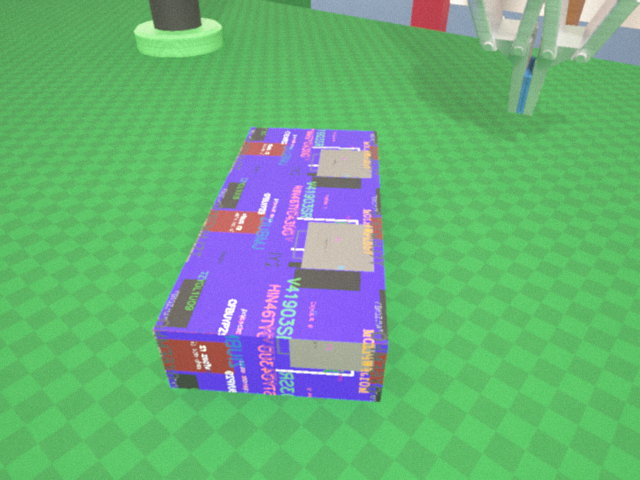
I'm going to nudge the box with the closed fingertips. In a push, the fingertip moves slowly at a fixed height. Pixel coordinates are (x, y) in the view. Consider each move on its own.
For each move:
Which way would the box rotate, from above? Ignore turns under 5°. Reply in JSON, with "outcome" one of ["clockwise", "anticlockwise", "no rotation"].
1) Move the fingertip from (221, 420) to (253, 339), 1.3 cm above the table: {"outcome": "no rotation"}
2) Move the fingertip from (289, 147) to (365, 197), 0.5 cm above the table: {"outcome": "clockwise"}
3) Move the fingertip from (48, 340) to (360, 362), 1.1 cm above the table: {"outcome": "anticlockwise"}
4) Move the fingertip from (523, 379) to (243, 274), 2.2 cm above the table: {"outcome": "clockwise"}
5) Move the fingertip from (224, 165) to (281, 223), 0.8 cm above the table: {"outcome": "clockwise"}
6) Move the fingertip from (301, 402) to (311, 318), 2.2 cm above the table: {"outcome": "no rotation"}
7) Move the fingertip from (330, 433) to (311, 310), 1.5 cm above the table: {"outcome": "no rotation"}
